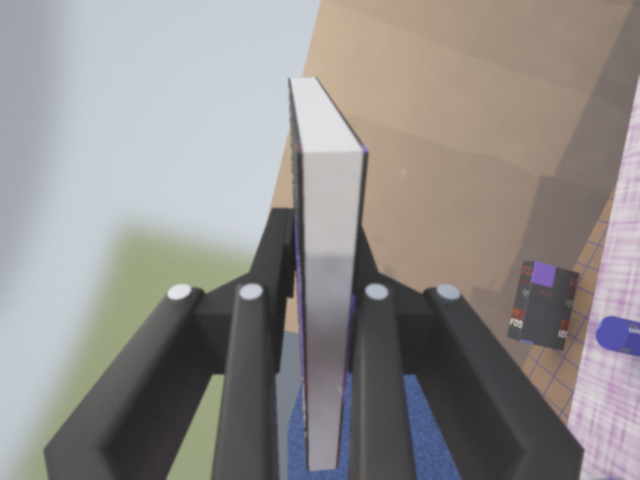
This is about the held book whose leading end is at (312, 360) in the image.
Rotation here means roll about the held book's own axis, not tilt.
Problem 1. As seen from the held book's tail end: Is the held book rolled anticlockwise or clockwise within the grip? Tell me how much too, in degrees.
Anticlockwise, 5 degrees
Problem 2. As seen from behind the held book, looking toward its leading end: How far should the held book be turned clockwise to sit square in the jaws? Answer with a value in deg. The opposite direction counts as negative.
5
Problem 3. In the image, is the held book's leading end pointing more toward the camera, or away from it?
Away
